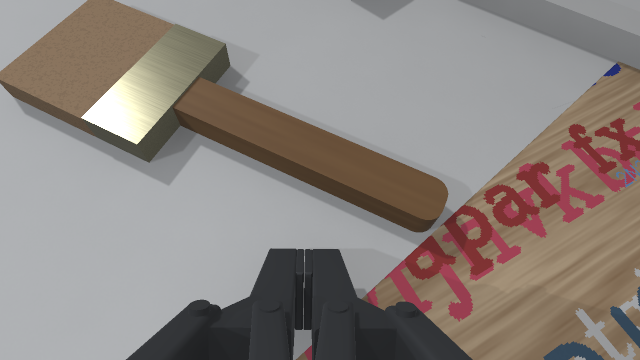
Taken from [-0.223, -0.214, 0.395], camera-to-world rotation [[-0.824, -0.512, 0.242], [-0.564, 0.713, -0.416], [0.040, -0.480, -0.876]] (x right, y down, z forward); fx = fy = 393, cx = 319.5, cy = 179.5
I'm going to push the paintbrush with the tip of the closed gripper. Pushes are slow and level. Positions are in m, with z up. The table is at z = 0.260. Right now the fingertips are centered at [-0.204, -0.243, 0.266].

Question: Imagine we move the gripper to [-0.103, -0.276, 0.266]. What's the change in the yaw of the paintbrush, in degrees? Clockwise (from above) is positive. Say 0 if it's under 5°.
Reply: 0

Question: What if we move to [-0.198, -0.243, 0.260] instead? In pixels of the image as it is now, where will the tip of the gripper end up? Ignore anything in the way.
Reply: [290, 269]

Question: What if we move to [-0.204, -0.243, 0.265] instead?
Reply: [304, 275]
